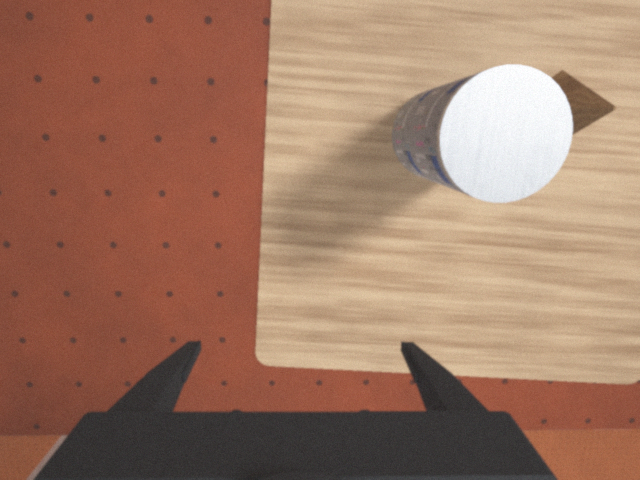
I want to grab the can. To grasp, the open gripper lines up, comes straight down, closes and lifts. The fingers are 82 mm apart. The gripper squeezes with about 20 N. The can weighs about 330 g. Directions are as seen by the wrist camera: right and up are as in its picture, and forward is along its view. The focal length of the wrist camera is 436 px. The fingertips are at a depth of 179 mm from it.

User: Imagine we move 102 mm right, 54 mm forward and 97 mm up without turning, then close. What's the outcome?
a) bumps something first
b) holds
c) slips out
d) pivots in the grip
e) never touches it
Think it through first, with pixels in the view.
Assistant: Open fingertips: [419, 138] and [570, 141]
Their height above the table: 103 mm
Way in: clear.
The fingers overlap it by 19 mm from their tips.
Width at the pads: 66 mm
Once gripped, the pads press on it head-on.
Weight: about 330 g
Center of mass: [462, 135], 3 mm horizontally from the middle of where it's gripped
The pads can hold that.
Answer: b
